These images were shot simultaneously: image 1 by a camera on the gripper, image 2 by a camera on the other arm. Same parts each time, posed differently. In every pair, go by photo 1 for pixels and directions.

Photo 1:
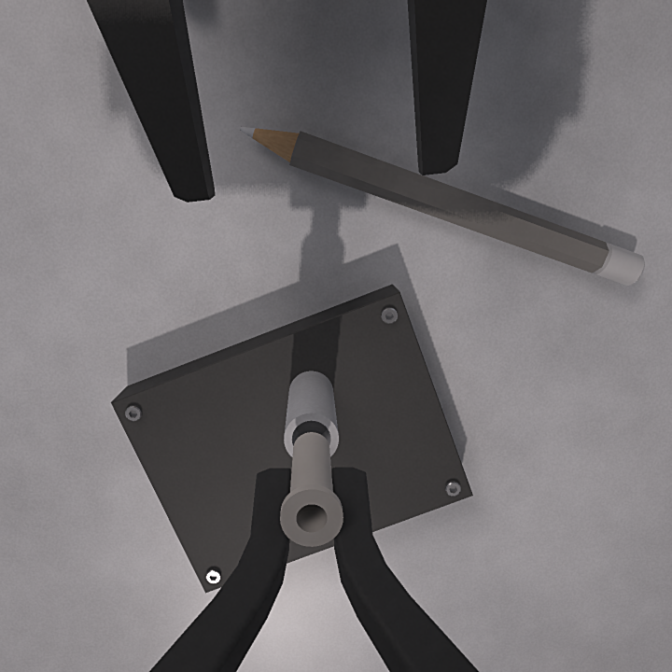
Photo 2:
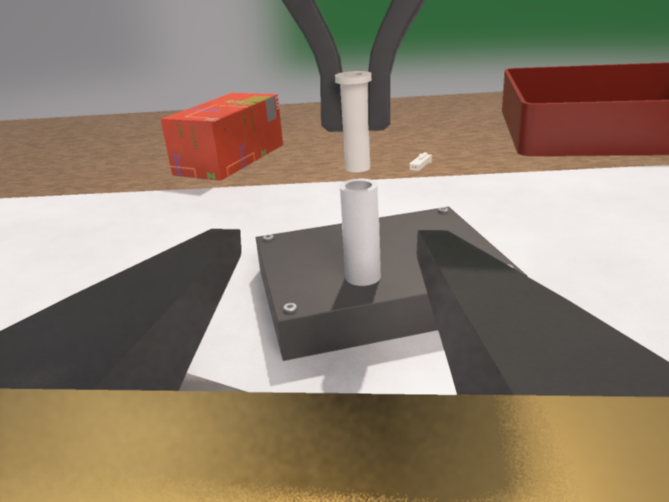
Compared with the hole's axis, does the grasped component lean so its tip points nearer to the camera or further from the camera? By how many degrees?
0.0°
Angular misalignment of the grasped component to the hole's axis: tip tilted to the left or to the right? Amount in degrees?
0.0°
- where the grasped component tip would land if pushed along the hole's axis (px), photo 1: (311, 439)
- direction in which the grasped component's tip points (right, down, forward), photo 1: [-0.04, -0.22, 0.97]

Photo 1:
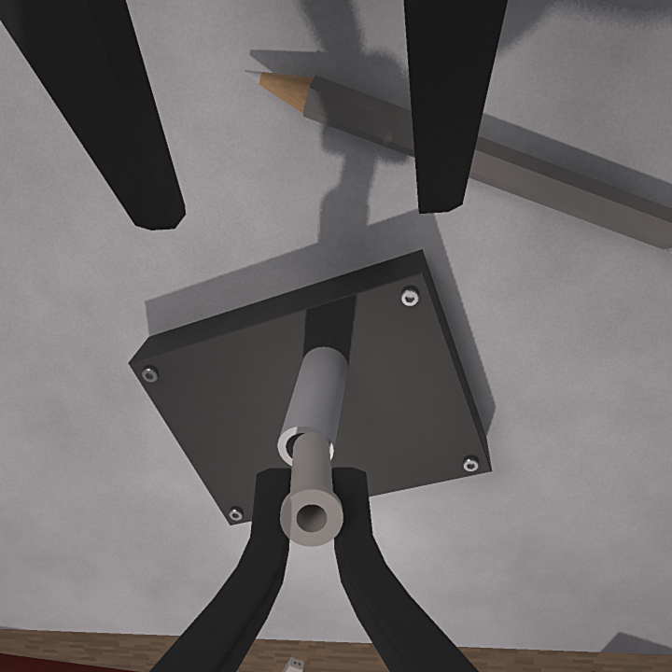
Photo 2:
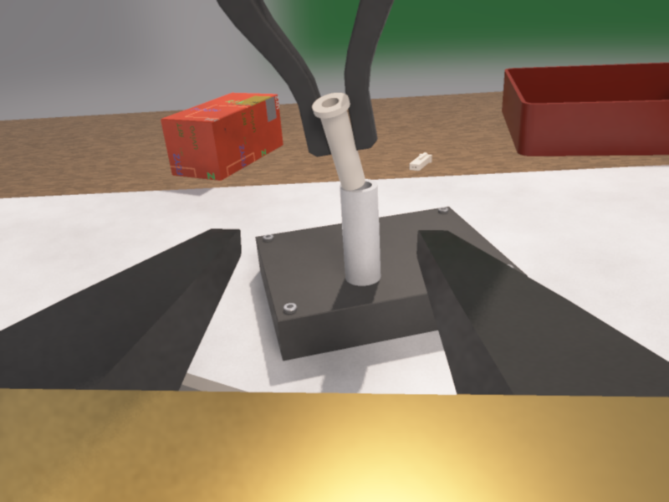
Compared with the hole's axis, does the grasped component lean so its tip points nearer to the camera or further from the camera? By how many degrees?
18.1° further
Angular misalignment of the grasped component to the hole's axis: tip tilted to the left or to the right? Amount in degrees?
5.1° left
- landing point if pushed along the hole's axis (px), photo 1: (312, 445)
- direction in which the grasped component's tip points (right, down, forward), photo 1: [-0.04, -0.22, 0.97]

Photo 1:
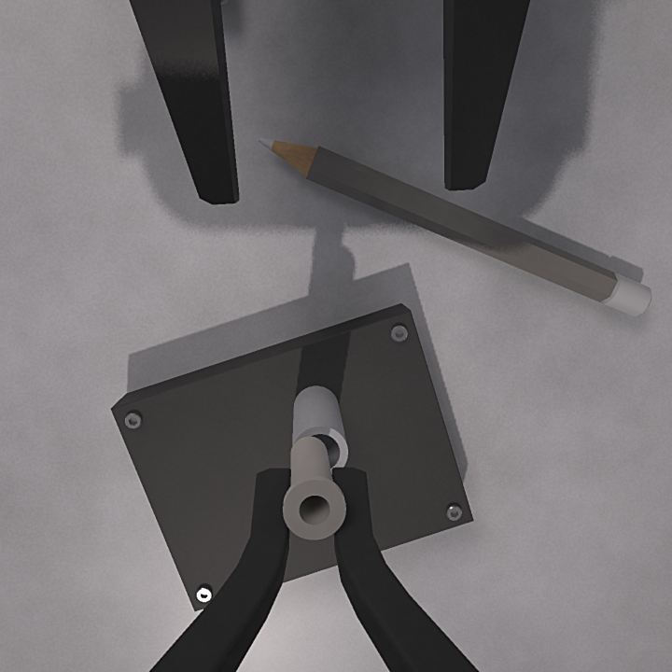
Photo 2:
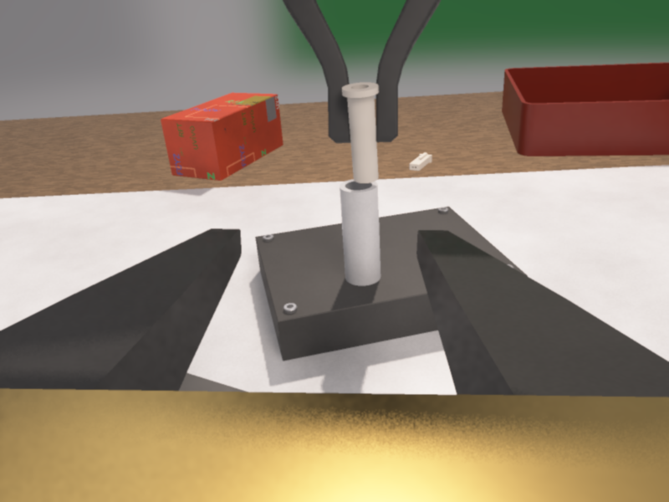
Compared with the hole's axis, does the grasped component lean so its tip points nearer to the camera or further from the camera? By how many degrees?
2.6° further
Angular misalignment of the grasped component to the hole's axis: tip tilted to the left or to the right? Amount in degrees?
1.2° left
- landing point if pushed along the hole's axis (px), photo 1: (308, 449)
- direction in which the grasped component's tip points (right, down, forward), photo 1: [-0.07, -0.14, 0.99]

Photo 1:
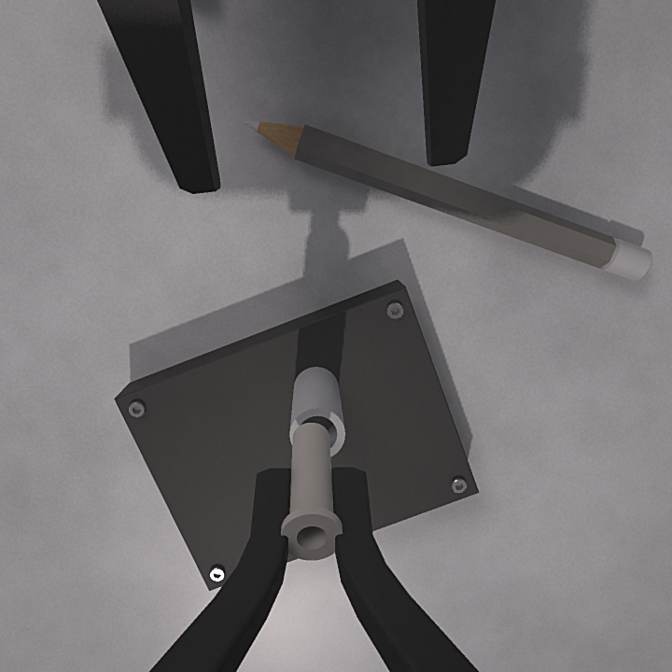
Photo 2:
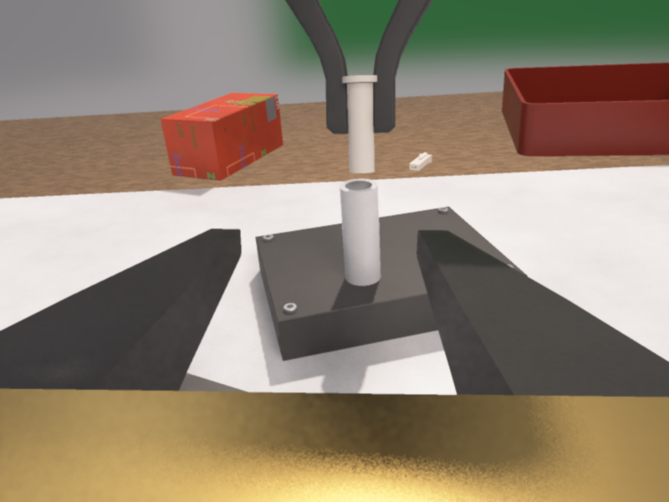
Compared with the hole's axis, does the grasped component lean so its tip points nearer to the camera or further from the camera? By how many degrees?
13.5° nearer
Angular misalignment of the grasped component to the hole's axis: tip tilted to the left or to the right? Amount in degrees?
0.0°
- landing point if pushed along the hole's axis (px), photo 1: (311, 429)
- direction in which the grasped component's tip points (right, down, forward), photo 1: [-0.04, -0.45, 0.89]

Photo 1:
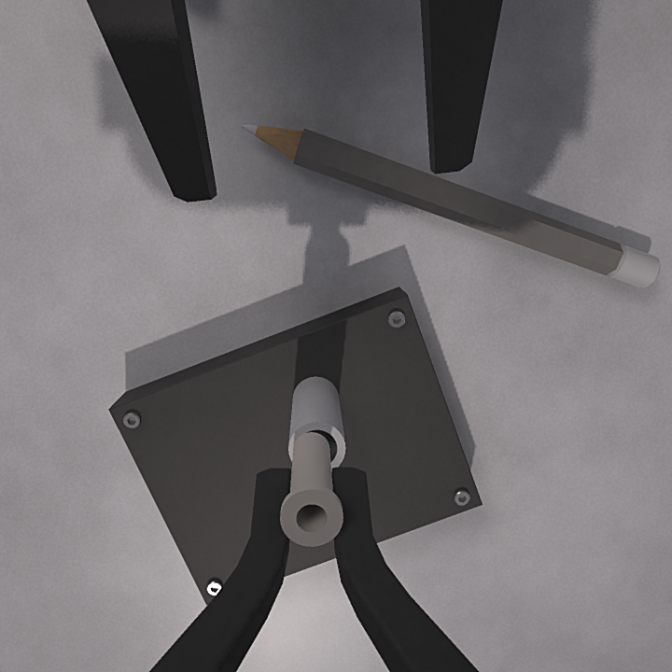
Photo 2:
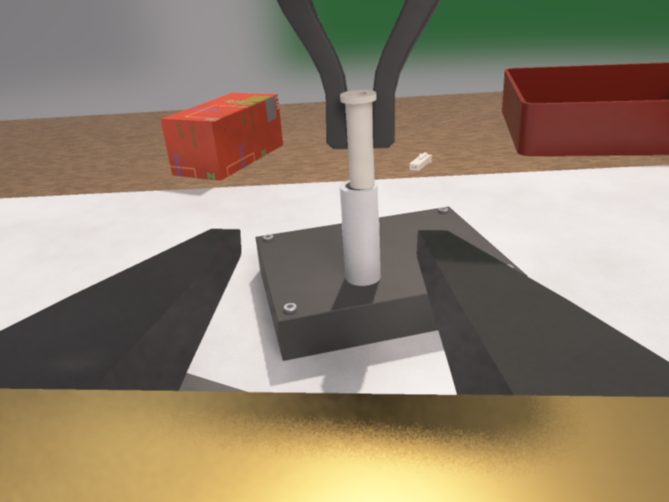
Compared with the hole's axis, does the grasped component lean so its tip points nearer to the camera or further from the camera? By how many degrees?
0.0°
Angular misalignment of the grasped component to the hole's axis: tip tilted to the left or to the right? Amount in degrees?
0.0°
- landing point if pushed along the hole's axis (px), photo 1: (311, 449)
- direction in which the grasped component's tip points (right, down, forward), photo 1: [-0.04, -0.22, 0.97]
